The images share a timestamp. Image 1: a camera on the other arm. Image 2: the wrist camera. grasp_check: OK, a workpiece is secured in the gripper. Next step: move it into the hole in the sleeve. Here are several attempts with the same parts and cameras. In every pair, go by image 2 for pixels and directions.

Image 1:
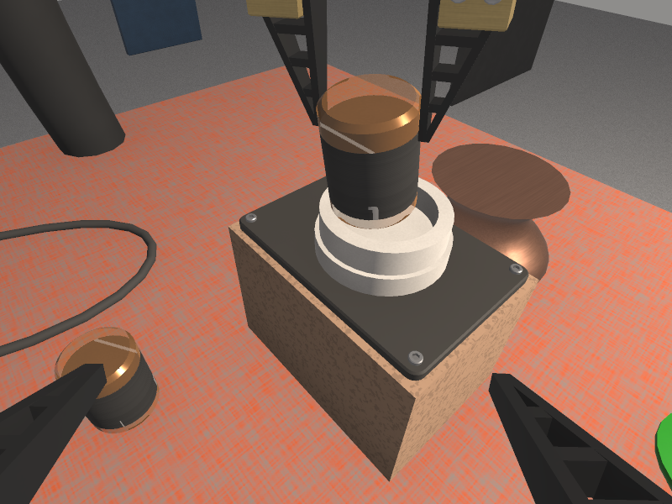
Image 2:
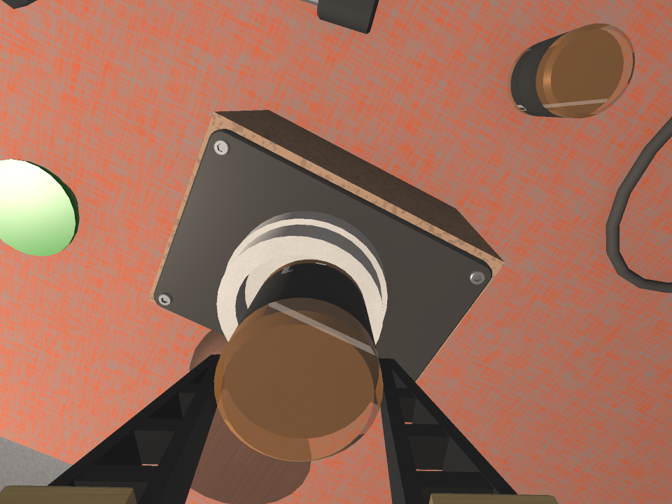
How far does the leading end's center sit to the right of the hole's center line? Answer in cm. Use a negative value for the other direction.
0.32

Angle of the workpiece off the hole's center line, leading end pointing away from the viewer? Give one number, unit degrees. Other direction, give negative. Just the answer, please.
9

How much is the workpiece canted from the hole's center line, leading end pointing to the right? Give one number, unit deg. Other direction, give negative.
-2
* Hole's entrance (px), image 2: [299, 315]
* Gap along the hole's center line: 0.45 cm

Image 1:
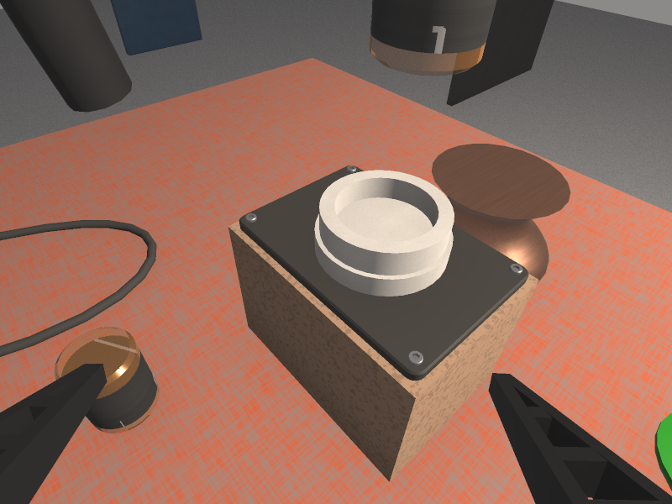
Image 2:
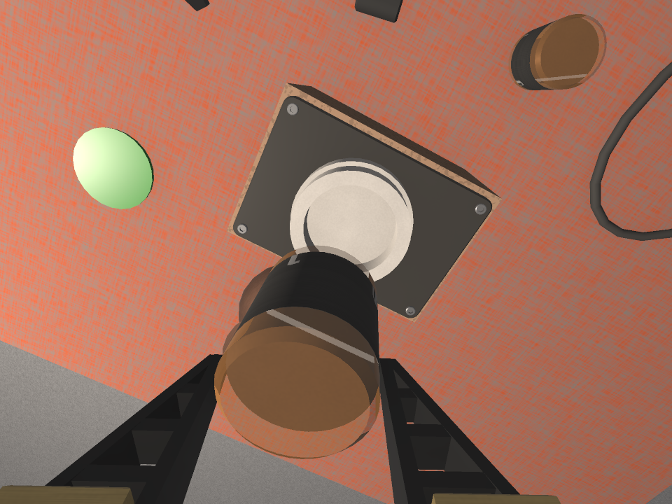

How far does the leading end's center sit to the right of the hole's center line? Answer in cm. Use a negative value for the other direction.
-0.56

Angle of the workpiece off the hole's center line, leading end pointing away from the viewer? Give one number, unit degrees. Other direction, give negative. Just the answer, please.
0

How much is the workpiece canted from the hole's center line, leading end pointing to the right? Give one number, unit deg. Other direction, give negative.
0
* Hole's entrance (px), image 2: [349, 231]
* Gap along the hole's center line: 5.95 cm

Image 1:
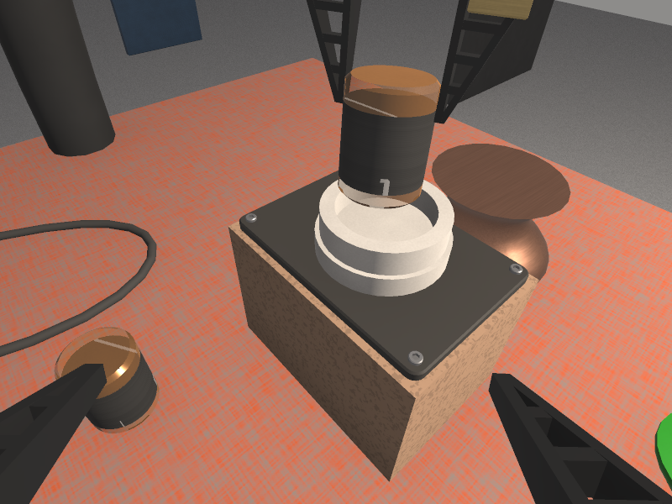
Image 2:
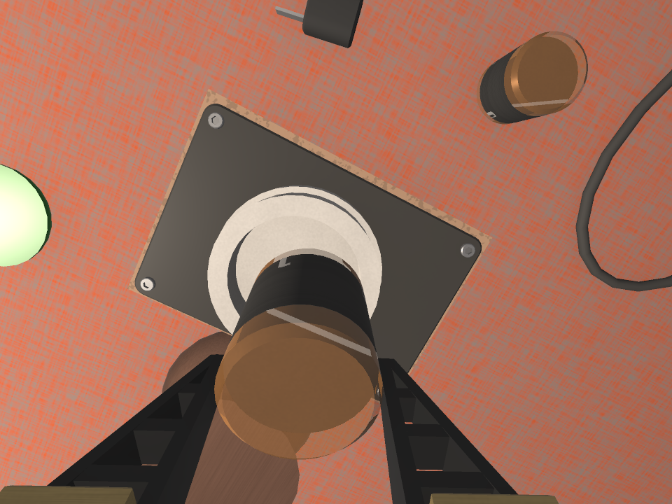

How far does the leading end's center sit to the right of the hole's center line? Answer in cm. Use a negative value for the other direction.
0.55

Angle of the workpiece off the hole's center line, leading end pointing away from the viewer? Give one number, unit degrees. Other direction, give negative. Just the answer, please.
-7

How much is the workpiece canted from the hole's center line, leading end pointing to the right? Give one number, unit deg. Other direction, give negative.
-3
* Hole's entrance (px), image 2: [294, 282]
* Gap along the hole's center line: 0.45 cm

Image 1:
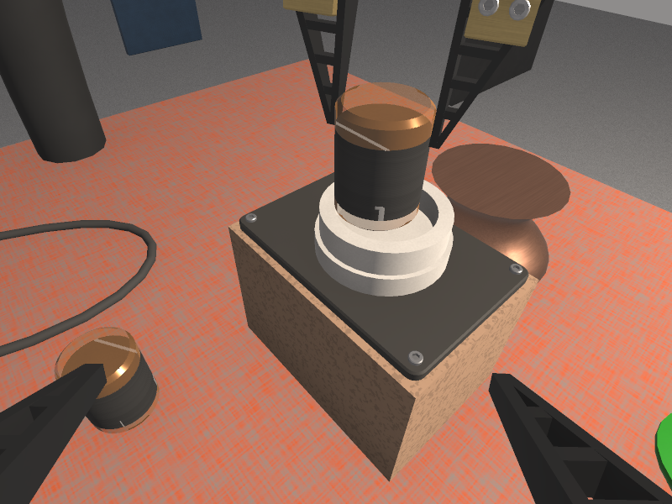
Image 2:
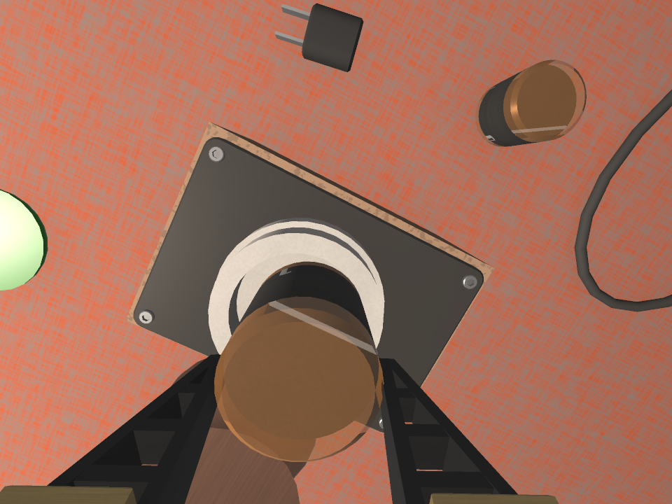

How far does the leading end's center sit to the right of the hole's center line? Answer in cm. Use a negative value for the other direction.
0.33

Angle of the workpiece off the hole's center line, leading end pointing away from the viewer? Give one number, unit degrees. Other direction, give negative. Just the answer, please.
1

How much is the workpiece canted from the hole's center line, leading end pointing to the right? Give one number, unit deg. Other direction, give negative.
0
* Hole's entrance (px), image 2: [296, 319]
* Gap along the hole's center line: 0.04 cm

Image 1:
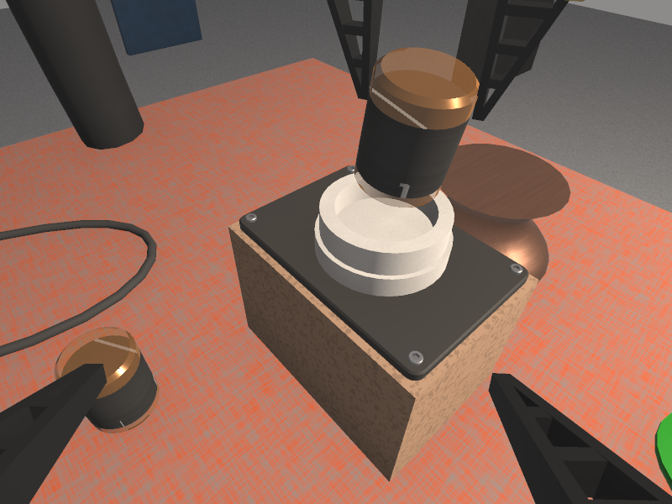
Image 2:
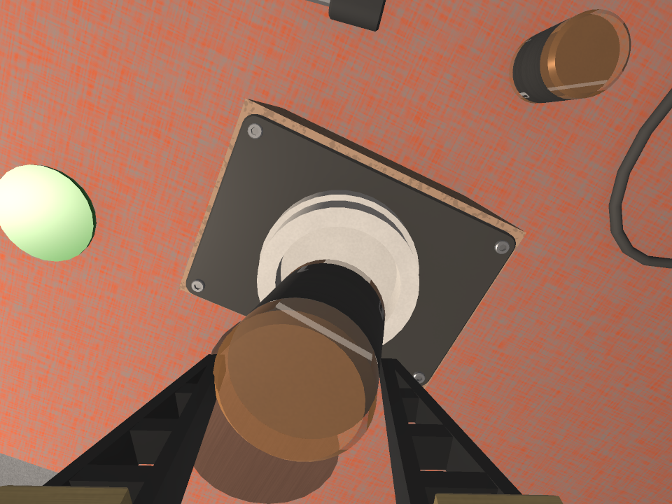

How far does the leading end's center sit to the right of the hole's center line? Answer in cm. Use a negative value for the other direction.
-0.18

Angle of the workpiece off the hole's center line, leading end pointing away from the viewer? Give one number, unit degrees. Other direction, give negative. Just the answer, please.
5

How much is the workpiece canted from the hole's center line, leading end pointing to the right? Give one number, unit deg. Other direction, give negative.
8
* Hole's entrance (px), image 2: [337, 287]
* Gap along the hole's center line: 1.21 cm
